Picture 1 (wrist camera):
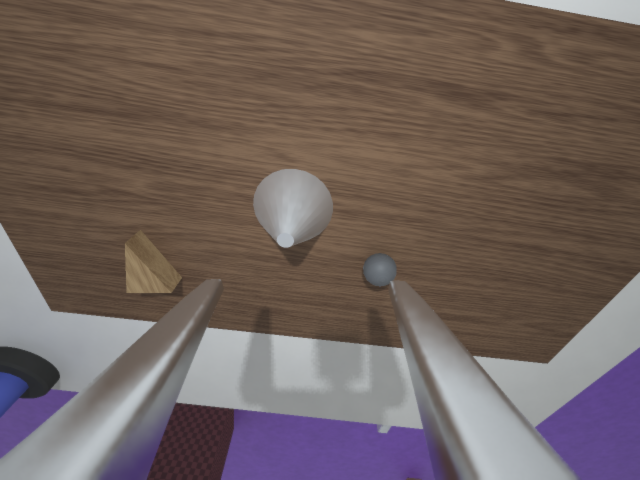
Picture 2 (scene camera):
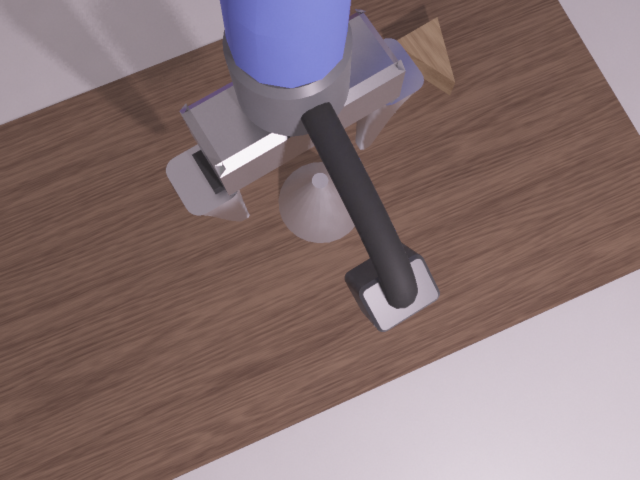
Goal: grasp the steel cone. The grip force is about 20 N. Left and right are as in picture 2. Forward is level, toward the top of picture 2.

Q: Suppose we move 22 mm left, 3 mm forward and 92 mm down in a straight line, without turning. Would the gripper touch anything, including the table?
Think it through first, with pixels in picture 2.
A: Path of the gripper's tip: [303, 178] to [279, 214]
Height above the table: 109 mm to 18 mm
After 68 mm, a finger hits the steel cone at [332, 178].
Answer: Yes.
